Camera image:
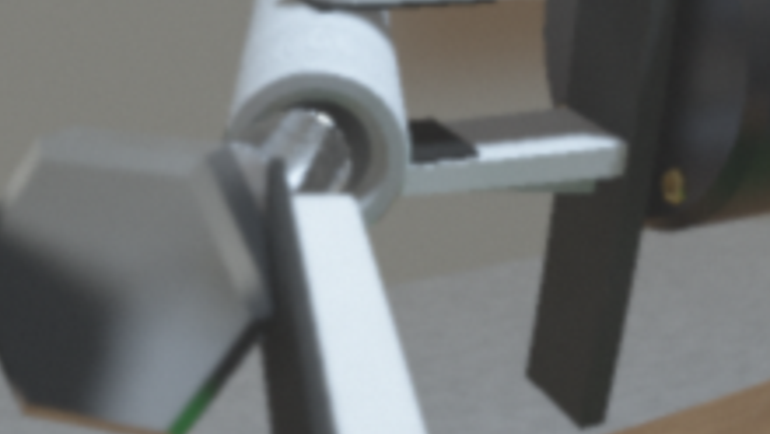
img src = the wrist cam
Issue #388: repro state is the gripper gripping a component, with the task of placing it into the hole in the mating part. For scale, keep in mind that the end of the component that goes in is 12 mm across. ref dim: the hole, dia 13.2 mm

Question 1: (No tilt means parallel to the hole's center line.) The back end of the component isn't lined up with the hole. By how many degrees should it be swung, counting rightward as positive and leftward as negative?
+9.6°
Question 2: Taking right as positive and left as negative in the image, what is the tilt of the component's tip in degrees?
9.6°
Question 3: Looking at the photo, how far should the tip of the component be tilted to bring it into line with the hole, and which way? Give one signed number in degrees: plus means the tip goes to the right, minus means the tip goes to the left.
-9.6°
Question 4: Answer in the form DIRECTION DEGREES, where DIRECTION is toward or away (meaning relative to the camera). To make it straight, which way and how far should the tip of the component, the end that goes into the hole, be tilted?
toward 14.1
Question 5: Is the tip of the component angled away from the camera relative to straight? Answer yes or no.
yes
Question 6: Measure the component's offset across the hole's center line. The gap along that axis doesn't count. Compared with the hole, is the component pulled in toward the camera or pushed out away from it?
Pulled in
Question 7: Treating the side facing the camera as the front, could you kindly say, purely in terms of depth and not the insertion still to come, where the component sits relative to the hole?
In front of it
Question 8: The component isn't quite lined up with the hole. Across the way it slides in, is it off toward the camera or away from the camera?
toward
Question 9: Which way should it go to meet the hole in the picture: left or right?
Right
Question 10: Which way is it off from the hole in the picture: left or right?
Left
